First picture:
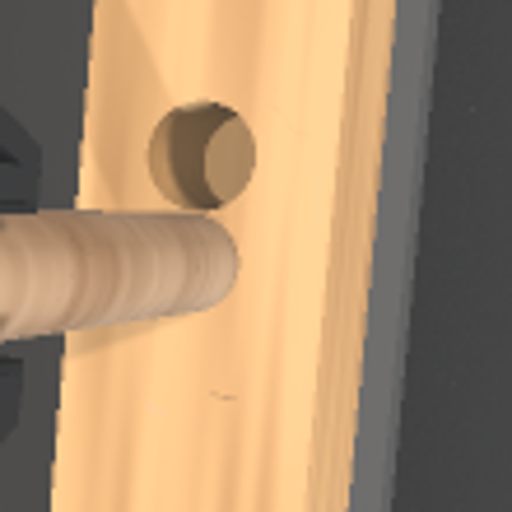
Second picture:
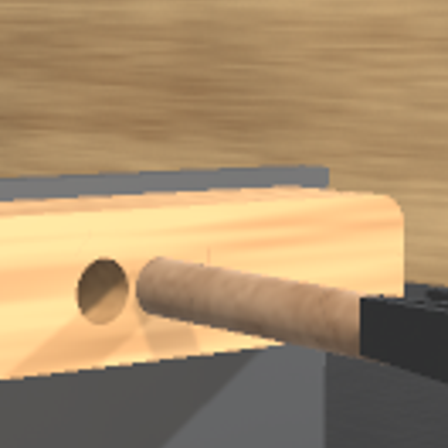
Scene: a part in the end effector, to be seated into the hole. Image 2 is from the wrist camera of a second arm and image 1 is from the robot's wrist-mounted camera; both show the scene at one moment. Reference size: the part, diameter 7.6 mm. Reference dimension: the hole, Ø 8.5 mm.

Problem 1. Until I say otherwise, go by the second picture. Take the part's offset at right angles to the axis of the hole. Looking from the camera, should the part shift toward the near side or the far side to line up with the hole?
Near side
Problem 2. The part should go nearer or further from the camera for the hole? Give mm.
Nearer, 7.9 mm.
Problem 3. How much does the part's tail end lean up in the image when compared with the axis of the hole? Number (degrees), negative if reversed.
-1
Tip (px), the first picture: [189, 262]
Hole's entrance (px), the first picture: [200, 156]
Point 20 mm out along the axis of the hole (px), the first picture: [119, 145]
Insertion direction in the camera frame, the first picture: [0.45, 0.00, 0.89]
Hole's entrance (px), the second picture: [102, 291]
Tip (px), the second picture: [158, 286]
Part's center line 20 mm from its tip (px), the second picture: [264, 306]
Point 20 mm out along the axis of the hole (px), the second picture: [207, 308]
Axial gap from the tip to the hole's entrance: 1.3 mm
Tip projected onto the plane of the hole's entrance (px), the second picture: [151, 285]
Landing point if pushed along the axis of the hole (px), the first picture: [194, 262]
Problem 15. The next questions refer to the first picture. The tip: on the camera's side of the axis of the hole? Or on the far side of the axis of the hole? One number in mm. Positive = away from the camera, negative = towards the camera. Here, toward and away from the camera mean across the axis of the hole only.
0.2
